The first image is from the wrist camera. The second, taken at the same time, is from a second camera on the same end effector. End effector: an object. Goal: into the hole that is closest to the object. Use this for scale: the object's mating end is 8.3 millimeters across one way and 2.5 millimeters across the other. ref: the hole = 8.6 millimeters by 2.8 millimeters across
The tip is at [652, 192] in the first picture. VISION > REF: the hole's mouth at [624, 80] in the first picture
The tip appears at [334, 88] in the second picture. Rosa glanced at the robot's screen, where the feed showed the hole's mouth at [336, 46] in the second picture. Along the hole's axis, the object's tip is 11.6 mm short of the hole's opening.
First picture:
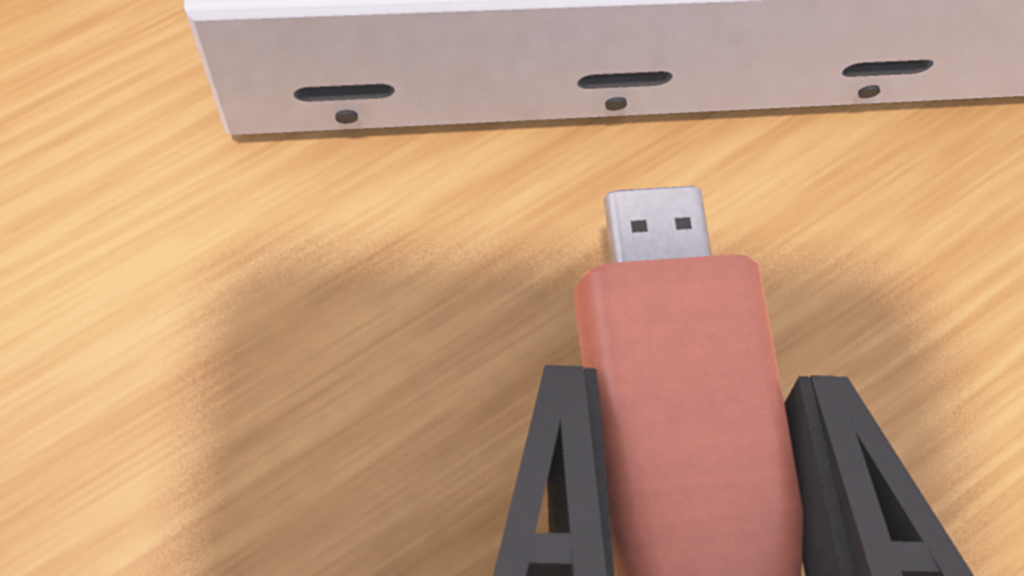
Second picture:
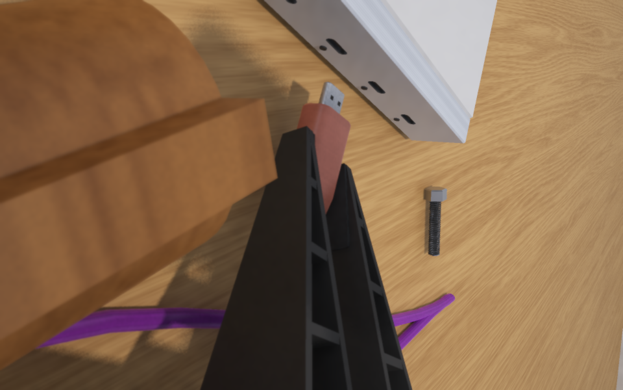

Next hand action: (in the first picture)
Shift the object 1 mm left and 2 mm away from the camera. Then push it straight in.
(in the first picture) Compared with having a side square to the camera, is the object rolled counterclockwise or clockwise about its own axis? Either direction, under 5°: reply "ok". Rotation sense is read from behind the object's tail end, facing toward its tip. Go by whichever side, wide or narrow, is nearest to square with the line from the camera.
Clockwise
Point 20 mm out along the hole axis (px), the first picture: [657, 298]
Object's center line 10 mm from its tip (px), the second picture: [324, 125]
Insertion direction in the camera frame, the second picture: [0.25, -0.95, 0.17]
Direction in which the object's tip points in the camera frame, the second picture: [0.25, -0.95, 0.17]
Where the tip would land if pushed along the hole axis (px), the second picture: [345, 46]
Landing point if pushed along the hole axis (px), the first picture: [633, 66]
